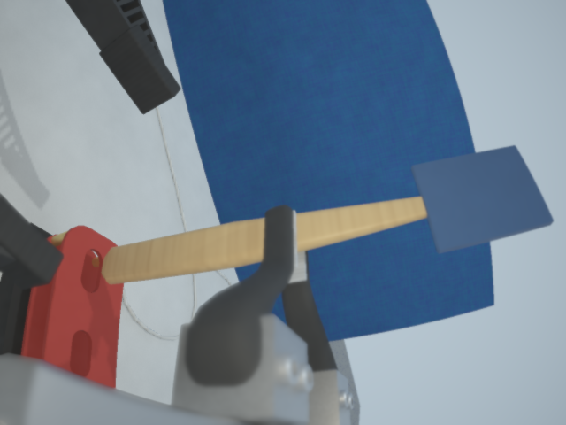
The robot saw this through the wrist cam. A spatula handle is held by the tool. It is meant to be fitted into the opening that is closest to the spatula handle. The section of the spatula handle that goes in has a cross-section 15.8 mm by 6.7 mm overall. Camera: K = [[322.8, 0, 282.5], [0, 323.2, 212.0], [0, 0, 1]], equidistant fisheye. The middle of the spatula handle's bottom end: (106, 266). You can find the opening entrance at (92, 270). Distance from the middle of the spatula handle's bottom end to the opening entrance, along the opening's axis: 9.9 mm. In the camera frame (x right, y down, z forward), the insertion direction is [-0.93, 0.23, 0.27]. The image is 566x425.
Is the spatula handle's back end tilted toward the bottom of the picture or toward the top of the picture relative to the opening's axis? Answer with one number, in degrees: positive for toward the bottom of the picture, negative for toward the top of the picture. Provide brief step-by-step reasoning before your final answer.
Leading end at (106, 266)
50 mm back along its center line: (209, 248)
If it were straight, that would be at (205, 244)
The difference has a component of 5.3 px toward the bottom of the picture
At about 3.03 px/mm, that's 5.3 / 3.03 = 1.7 mm
Its back end leans asin(1.7 / 50) = 2° that way, so its leading end points toward the top of the picture
Final answer: +2

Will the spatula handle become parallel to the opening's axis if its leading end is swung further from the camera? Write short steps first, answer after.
Leading end at (106, 266)
50 mm back along its center line: (209, 248)
If it were straight, that would be at (205, 244)
The difference has a component of 3.5 px further from the camera
At about 1.51 px/mm, that's 3.5 / 1.51 = 2.3 mm
Its back end leans asin(2.3 / 50) = 3° that way, so its leading end points nearer to the camera
Final answer: Yes

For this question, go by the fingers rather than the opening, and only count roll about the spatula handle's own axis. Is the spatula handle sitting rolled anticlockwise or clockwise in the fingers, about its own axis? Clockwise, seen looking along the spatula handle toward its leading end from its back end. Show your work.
Across its leading end, its midline runs from (104, 277) to (108, 256)
Square in the fingers, that would run from (102, 276) to (109, 257)
So it's rolled about 8° anticlockwise
Final answer: Anticlockwise

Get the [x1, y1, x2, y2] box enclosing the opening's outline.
[81, 249, 102, 292]

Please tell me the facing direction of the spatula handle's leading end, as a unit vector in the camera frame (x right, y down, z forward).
[-0.95, 0.20, 0.23]

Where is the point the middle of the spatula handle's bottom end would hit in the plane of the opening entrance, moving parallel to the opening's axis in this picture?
(91, 269)
